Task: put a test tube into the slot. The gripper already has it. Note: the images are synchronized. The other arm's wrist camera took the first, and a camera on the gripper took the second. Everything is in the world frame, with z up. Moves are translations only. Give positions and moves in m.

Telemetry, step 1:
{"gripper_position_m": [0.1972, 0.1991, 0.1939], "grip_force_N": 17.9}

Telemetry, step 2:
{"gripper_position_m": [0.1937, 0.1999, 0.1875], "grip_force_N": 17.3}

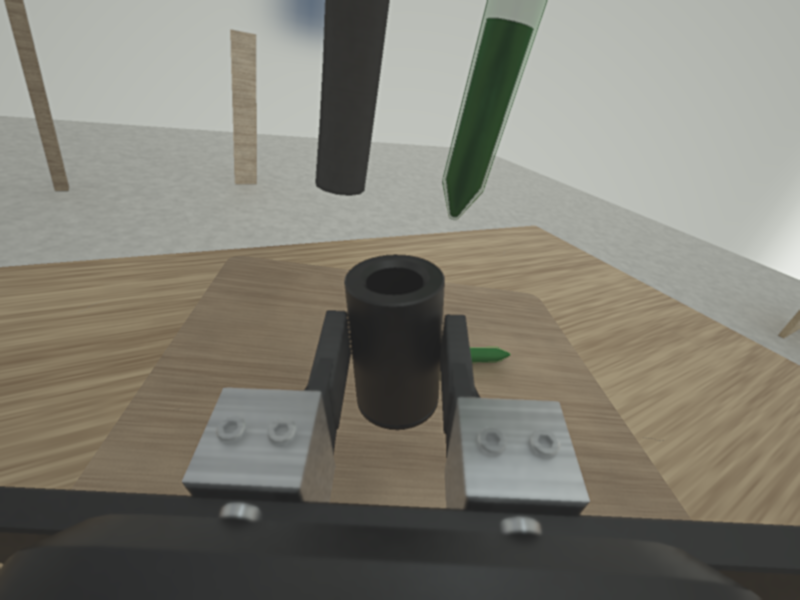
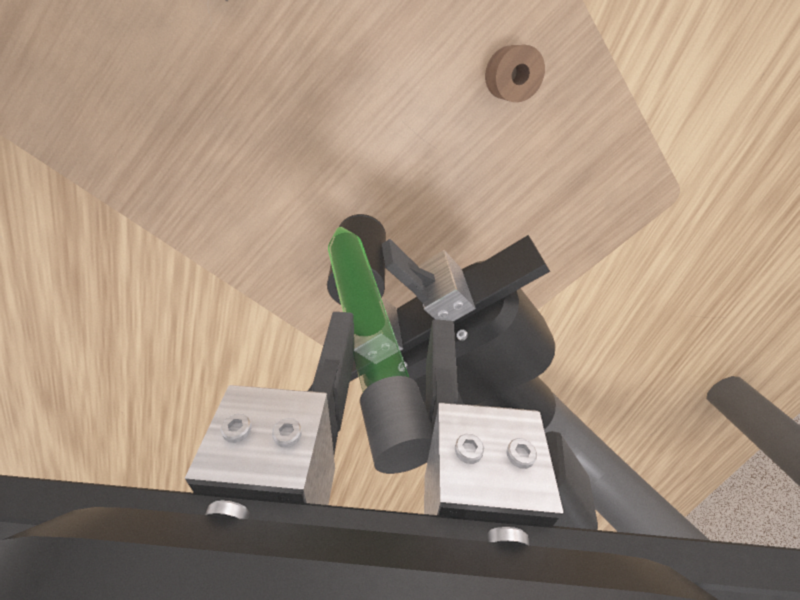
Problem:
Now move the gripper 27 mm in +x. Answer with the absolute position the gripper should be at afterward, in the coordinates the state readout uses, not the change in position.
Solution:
[0.2207, 0.1999, 0.1875]
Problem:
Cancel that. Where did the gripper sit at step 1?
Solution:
[0.1972, 0.1991, 0.1939]
